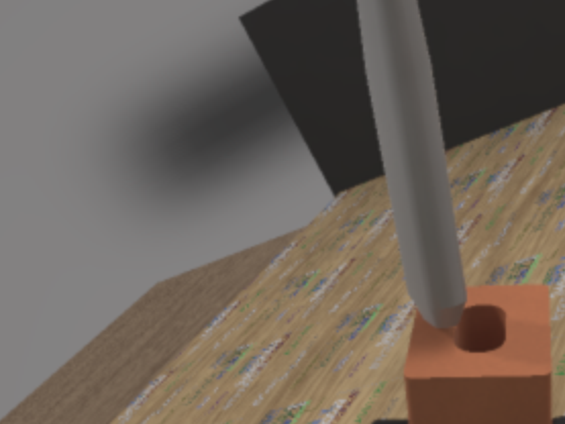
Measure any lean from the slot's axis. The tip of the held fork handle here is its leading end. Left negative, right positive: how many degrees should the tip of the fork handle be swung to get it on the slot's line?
-5°
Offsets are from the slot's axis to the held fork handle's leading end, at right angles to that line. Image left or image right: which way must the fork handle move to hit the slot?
Image right
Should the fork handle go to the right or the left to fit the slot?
It should go to the right.
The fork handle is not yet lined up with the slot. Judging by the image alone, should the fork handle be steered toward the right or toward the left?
Toward the right
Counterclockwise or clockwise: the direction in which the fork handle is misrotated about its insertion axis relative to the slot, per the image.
counterclockwise
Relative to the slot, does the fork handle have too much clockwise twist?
No.
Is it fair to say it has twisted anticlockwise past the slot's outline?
Yes
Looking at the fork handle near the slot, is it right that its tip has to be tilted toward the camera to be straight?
No
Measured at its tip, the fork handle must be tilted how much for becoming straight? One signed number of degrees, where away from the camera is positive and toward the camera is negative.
+9°
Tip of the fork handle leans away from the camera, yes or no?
No
